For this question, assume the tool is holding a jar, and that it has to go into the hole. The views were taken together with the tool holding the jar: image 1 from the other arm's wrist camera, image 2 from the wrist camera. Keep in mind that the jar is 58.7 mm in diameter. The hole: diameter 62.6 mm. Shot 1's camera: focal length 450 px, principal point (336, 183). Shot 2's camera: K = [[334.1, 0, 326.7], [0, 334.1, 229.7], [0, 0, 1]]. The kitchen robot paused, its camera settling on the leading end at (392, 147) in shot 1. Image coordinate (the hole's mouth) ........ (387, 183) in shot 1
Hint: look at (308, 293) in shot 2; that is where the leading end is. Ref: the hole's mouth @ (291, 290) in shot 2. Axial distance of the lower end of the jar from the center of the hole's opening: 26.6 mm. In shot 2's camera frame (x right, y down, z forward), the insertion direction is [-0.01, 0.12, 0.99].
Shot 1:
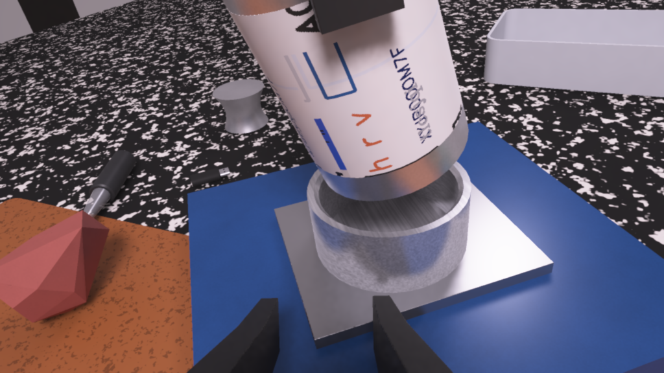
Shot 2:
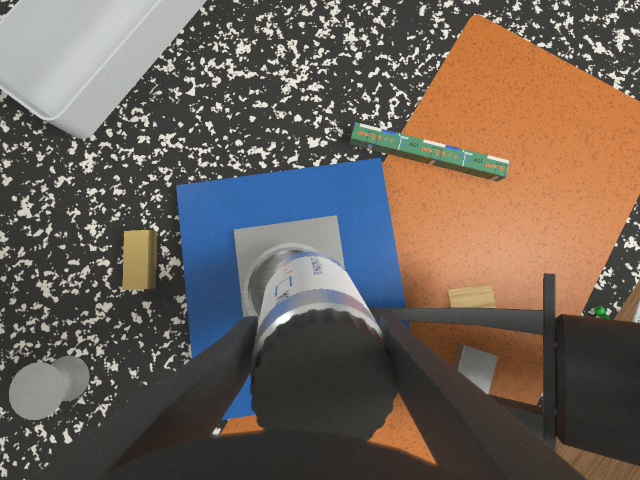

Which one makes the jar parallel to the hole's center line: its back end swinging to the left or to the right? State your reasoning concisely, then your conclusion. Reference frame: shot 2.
Leading end at (308, 293)
50 mm back along its center line: (314, 325)
If it were straight, that would be at (305, 298)
The difference has a component of 9.5 px to the right
At about 1.88 px/mm, that's 9.5 / 1.88 = 5.1 mm
Its back end leans asin(5.1 / 50) = 6° that way, so its leading end points to the left
=> Left
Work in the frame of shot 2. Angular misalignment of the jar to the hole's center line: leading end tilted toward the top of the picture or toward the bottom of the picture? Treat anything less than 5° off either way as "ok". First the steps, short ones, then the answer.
Leading end at (308, 293)
50 mm back along its center line: (314, 325)
If it were straight, that would be at (305, 298)
The difference has a component of 27.6 px toward the bottom of the picture
At about 1.92 px/mm, that's 27.6 / 1.92 = 14.4 mm
Its back end leans asin(14.4 / 50) = 17° that way, so its leading end points toward the top of the picture
=> Up
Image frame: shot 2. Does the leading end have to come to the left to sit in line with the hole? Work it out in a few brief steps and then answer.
Leading end at (308, 293), hole at (291, 290)
Gap along the axis ≈ 26.6 mm
Pushed straight in, it lands at (310, 290)
Its miss has a component of 18.7 px to the right
Scale that way ≈ 1.32 px/mm
Offset = 18.7 / 1.32 = 14.2 mm
=> Yes
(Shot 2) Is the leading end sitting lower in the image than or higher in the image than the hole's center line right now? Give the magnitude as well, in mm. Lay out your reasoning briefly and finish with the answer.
Leading end at (308, 293), hole at (291, 290)
Gap along the axis ≈ 26.6 mm
Pushed straight in, it lands at (310, 290)
Its miss has a component of 0.2 px toward the bottom of the picture
Scale that way ≈ 1.34 px/mm
Offset = 0.2 / 1.34 = 0.1 mm
=> Lower, 0.1 mm
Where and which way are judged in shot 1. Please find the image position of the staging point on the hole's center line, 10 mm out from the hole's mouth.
(386, 164)
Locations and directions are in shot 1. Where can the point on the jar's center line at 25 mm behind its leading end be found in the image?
(372, 96)
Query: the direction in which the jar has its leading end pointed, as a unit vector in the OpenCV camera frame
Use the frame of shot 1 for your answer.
[0.37, 0.68, 0.64]
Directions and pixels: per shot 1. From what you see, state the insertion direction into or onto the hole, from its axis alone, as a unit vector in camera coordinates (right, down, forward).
[0.11, 0.82, 0.56]
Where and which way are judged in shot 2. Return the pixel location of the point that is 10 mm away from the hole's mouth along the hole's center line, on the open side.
(290, 291)
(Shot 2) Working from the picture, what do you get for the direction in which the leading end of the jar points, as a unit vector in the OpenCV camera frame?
[-0.11, -0.17, 0.98]
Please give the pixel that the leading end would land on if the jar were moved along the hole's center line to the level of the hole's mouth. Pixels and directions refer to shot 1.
(394, 201)
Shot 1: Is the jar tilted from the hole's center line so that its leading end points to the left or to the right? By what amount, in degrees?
Right, 15°
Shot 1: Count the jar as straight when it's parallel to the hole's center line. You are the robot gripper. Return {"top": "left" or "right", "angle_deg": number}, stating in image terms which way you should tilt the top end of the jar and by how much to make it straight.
{"top": "right", "angle_deg": 15}
